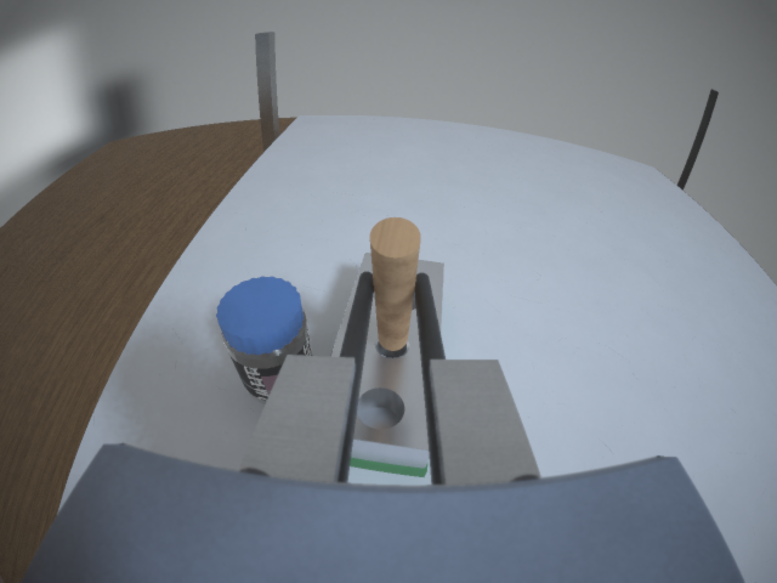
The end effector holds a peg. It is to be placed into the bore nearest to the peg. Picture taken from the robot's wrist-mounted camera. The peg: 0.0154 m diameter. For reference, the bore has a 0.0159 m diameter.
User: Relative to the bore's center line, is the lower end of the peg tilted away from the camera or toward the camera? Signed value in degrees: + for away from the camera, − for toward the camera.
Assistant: 20
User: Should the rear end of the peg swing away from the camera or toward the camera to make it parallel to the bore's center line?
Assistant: Away
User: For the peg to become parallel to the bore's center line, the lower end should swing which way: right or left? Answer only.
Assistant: Left
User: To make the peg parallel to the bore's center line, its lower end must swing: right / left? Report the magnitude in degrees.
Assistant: Left, 2°
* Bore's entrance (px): x=392, y=344
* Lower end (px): x=393, y=336
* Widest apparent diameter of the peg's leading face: 30 px
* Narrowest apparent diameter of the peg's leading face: 28 px
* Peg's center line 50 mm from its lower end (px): x=394, y=290
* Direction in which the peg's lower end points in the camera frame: [0.00, 0.44, 0.90]
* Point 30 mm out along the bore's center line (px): x=396, y=303
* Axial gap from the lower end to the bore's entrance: 6.8 mm
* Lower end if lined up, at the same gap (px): x=393, y=336
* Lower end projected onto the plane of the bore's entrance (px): x=392, y=344
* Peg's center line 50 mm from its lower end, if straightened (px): x=400, y=258
